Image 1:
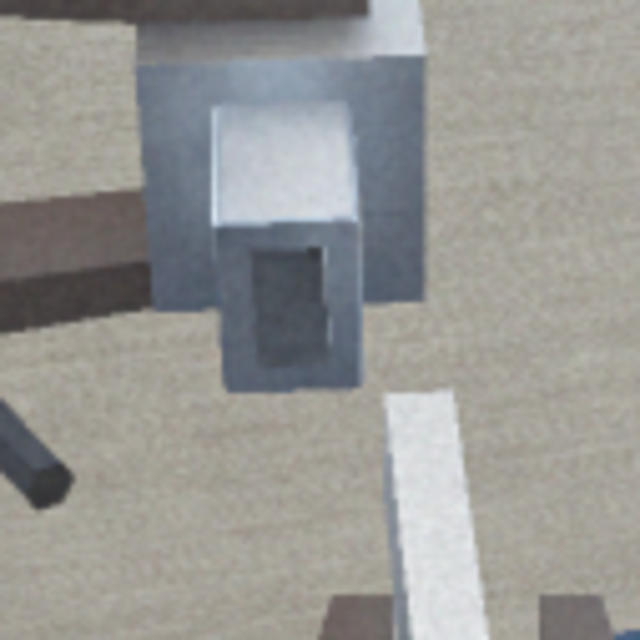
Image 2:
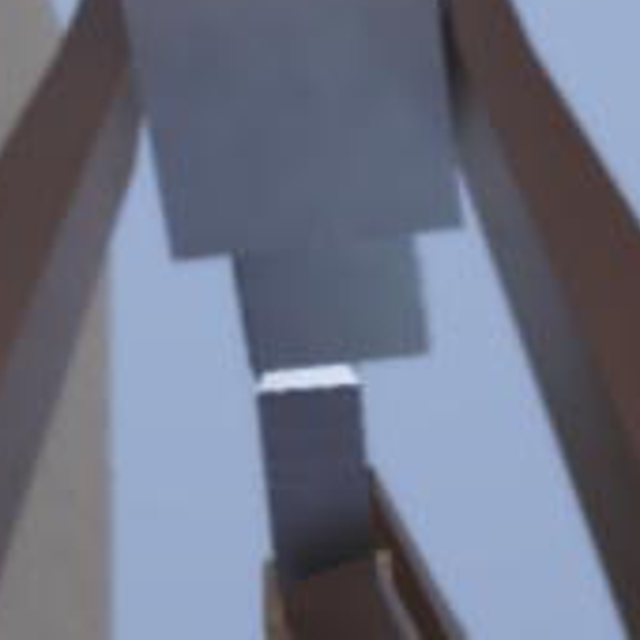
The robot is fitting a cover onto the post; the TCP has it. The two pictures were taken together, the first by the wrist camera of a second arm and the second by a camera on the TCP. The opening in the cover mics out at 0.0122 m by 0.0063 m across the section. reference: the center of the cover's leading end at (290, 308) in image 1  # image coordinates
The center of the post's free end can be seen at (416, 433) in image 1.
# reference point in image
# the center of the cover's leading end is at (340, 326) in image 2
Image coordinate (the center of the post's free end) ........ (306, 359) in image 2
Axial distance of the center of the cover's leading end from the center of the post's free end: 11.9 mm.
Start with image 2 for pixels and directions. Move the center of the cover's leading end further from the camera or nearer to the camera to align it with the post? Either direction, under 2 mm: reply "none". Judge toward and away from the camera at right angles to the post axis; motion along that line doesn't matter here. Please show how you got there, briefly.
Image 2: leading end at (340, 326), post at (306, 359)
Image 1: leading end at (290, 308), post at (416, 433)
Let g be the gap along the axis, d the offset away from image 2's camera, and s the offset to the right in image 2
s ≈ 3.9 mm
In image 2 it looks 2.8 mm out along the axis: 0.77 g + 0.64 d - 0.01 s = 2.8
In image 1 it looks -9.2 mm across the axis (right is positive): 0.99 d + 0.13 s = -9.2
Solving: g = 11.8 mm, d = -9.8 mm
Answer: Further
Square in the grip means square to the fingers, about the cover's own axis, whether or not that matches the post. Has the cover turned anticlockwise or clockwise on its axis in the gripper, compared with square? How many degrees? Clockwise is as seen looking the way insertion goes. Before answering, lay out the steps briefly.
Across its leading end, its midline runs from (251, 336) to (430, 315)
Square in the fingers, that would run from (251, 336) to (430, 315)
So it's rolled about 0°
Answer: 0 degrees
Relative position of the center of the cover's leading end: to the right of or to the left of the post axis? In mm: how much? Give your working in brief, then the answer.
Leading end at (340, 326), post at (306, 359)
Gap along the axis ≈ 11.9 mm
Pushed straight on, it lands at (348, 420)
Its miss has a component of 36.8 px to the right
Scale that way ≈ 9.5 px/mm
Offset = 36.8 / 9.5 = 3.9 mm
Answer: 3.9 mm right
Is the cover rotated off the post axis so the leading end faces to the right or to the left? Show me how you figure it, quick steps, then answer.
Leading end at (340, 326)
30 mm back along its center line: (300, 66)
If it were straight, that would be at (318, 66)
The difference has a component of 18.6 px to the left
At about 10.56 px/mm, that's 18.6 / 10.56 = 1.8 mm
Its tail end leans asin(1.8 / 30) = 3° that way, so its leading end points to the right
Answer: Right
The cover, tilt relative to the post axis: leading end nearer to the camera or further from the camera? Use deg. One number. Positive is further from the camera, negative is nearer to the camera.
-1
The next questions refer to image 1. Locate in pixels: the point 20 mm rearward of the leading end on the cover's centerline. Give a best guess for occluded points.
(285, 181)
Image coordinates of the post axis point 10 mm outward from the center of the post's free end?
(406, 355)
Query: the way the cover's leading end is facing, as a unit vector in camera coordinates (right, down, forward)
[0.07, 0.58, -0.81]
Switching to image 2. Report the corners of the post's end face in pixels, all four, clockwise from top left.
(266, 354), (345, 348), (346, 364), (266, 371)
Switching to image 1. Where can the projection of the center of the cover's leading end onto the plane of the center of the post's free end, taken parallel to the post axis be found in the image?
(296, 400)
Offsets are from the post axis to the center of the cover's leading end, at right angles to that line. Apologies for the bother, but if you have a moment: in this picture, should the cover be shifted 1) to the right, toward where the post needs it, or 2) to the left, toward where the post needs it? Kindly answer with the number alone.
1
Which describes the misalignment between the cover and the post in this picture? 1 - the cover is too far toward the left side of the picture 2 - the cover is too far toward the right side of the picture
1
